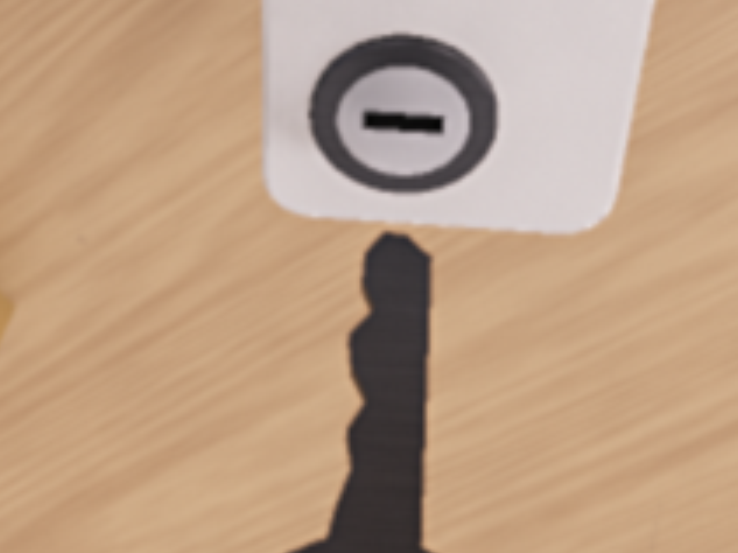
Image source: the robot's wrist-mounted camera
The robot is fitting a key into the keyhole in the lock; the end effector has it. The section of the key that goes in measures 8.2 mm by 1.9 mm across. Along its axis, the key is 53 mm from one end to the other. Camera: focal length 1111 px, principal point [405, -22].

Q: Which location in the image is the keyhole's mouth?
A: [403, 122]
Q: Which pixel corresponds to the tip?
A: [394, 238]
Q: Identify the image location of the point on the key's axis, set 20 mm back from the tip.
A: [381, 410]
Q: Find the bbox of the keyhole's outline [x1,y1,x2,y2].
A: [362, 109, 445, 134]
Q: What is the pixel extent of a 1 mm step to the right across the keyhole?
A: 9.3
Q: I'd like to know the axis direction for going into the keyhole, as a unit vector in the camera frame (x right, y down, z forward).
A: [0.03, -0.48, 0.87]
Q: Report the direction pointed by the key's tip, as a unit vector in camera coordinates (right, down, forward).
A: [0.05, -0.59, 0.81]
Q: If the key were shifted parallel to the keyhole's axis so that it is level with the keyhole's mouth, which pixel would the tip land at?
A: [397, 184]
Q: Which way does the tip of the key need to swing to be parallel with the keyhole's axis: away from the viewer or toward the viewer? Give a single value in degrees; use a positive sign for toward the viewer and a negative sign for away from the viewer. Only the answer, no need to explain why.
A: -7.1
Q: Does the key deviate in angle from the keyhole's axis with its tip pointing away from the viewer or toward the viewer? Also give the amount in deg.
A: 7.1° toward
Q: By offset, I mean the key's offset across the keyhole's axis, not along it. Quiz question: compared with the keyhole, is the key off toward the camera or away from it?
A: Away from it
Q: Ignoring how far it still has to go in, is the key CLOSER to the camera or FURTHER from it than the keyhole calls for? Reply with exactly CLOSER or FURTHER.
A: FURTHER
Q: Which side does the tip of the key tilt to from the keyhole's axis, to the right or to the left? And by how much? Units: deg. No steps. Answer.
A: 0.7° right
